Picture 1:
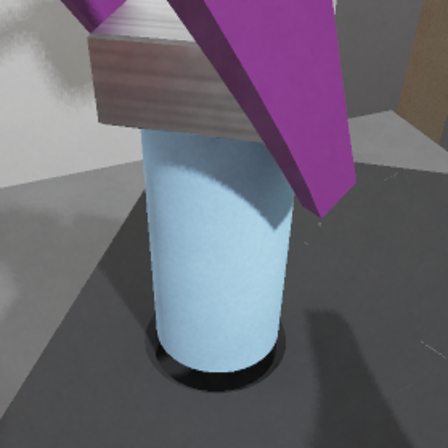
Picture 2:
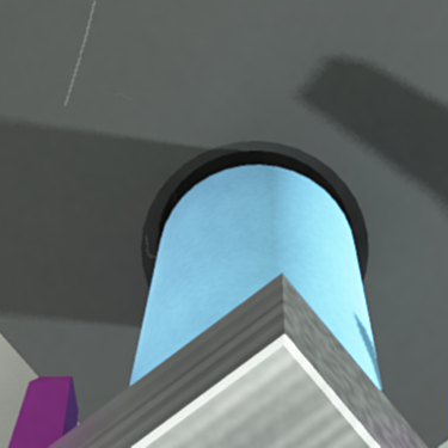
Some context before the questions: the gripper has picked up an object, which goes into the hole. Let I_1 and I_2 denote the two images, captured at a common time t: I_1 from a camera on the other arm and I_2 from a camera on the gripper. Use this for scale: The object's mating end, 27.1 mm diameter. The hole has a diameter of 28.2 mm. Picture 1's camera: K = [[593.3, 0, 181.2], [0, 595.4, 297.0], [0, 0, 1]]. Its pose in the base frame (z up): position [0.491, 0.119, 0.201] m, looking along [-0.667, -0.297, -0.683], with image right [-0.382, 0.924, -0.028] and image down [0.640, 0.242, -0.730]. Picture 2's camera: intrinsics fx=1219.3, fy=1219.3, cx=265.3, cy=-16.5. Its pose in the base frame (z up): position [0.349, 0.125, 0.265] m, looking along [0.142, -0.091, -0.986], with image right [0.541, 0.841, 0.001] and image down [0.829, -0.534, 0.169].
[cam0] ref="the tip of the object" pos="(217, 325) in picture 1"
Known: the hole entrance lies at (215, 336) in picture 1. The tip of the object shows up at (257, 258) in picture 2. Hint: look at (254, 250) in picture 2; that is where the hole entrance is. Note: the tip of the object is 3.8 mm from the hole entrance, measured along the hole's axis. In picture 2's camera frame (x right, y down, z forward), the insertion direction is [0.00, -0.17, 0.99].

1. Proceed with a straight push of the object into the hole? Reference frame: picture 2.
Yes. It's lined up and straight, so guide it straight in.
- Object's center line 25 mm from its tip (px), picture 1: (218, 236)
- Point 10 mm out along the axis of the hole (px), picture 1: (215, 305)
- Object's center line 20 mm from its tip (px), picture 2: (256, 323)
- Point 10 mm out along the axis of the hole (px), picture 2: (254, 279)
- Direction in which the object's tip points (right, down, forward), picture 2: [0.00, -0.17, 0.99]
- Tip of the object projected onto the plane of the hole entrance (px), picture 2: (257, 248)
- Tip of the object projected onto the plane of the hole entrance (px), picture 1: (217, 337)
